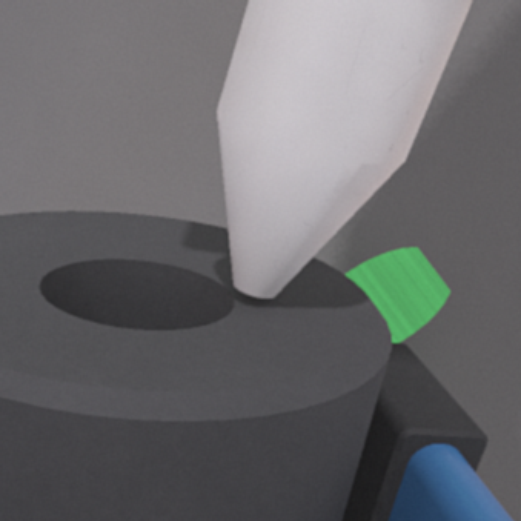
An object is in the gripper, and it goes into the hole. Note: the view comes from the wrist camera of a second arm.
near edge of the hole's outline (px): (123, 328)
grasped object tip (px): (254, 289)
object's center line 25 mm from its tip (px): (341, 43)
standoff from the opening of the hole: 1.4 mm

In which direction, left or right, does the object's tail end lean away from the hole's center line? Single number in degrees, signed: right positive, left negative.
8

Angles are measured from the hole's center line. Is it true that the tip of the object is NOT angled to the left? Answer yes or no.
no
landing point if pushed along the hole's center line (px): (252, 301)
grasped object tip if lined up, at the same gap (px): (137, 278)

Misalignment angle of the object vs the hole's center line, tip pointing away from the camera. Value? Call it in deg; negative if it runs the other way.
0

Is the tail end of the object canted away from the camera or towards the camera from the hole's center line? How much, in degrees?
0°
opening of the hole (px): (136, 290)
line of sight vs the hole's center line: 70°
